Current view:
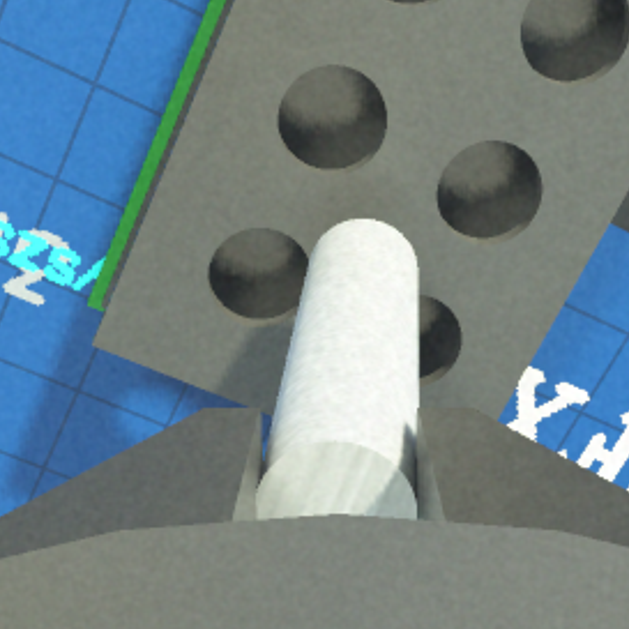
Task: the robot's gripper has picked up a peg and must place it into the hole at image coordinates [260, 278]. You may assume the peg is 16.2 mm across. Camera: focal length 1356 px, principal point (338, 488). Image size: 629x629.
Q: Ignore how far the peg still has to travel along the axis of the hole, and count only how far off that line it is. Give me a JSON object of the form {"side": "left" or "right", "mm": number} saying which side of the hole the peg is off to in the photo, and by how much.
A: {"side": "right", "mm": 15.6}

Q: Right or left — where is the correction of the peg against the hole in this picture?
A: Left

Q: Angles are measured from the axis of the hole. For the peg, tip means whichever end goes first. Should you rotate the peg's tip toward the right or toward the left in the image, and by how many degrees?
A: Toward the left, 6.9°

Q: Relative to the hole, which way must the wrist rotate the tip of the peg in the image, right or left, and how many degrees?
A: Left, 6.9 degrees

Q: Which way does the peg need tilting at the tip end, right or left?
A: Left

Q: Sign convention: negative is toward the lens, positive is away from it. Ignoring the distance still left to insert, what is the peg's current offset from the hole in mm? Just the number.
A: -2.9

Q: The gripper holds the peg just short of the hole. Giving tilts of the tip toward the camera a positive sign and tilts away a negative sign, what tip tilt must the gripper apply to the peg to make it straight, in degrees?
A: +2.1°
